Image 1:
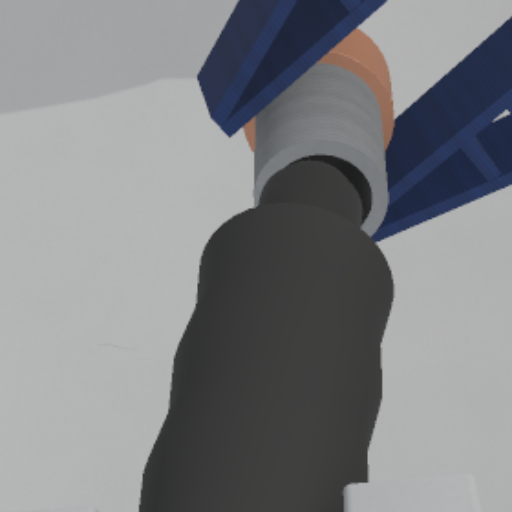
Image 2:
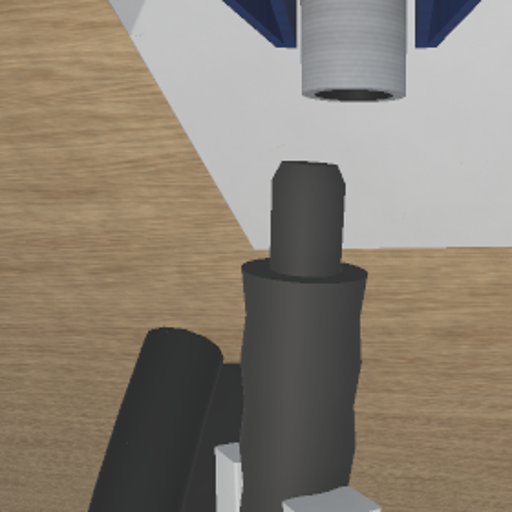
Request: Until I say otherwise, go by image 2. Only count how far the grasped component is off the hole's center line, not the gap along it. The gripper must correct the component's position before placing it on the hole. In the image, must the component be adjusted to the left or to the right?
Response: To the right

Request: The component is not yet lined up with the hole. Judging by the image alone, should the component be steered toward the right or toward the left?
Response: Toward the right

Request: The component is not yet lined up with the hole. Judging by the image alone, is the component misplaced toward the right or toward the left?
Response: Toward the left

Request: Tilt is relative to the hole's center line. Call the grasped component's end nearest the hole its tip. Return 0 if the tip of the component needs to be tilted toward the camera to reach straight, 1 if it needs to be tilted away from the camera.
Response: 1

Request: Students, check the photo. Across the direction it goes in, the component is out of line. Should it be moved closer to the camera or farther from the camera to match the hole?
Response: Farther

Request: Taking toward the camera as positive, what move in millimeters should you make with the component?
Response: -3.2 mm

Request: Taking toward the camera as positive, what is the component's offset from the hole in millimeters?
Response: 3.2 mm

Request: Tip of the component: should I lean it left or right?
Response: Left.

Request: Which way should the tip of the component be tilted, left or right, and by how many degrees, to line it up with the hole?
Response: Left, 3 degrees
